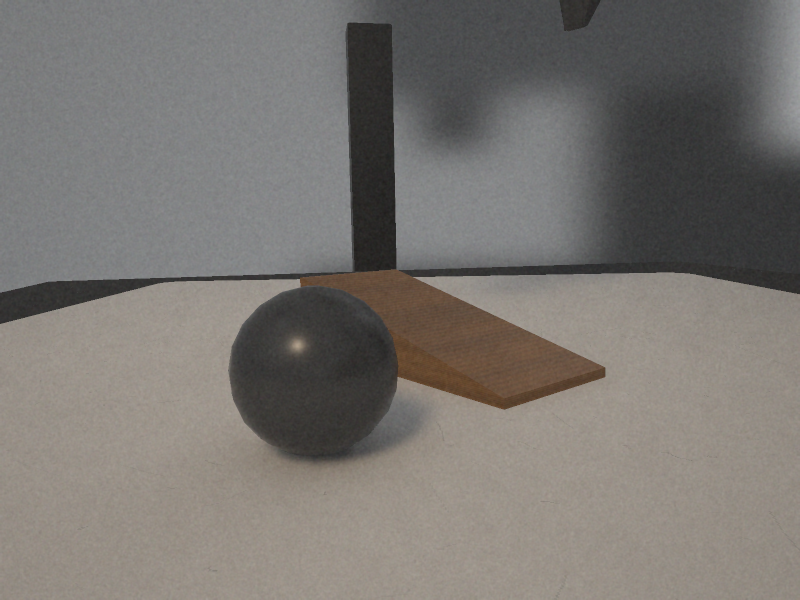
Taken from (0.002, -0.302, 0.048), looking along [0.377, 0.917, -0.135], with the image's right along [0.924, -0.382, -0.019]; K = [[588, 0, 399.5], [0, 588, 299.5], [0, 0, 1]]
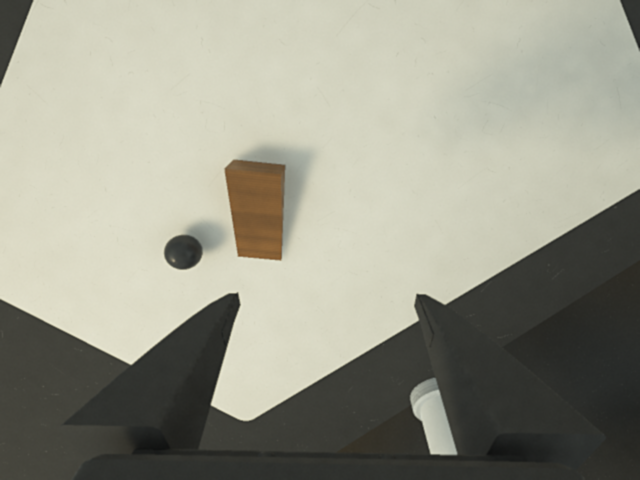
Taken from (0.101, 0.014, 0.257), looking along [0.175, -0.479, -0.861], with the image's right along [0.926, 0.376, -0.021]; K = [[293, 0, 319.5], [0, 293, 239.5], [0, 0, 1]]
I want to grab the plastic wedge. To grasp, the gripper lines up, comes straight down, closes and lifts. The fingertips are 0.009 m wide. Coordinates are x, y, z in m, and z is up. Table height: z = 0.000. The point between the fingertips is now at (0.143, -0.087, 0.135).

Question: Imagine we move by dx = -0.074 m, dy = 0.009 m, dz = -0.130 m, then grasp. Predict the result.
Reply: It's held firmly, and lifts cleanly.
